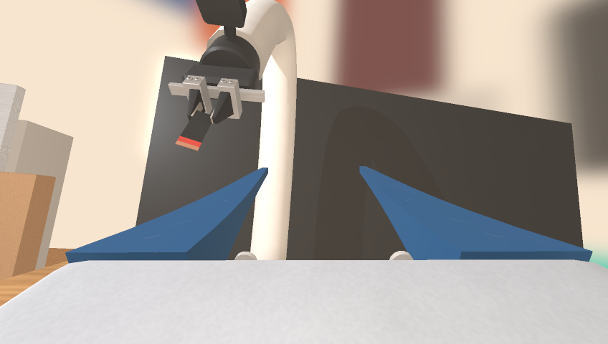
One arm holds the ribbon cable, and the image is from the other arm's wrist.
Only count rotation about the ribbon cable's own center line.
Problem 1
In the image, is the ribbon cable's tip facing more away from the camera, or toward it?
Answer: Toward
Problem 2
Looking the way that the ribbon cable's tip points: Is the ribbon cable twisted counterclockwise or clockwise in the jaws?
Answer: Counterclockwise
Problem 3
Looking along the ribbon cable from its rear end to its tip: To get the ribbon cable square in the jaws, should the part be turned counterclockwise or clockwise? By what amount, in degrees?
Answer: 19.1° clockwise
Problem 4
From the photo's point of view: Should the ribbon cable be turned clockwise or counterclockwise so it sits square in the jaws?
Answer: Counterclockwise
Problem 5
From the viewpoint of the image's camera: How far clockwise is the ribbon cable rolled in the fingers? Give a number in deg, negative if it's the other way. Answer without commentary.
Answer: +19.1
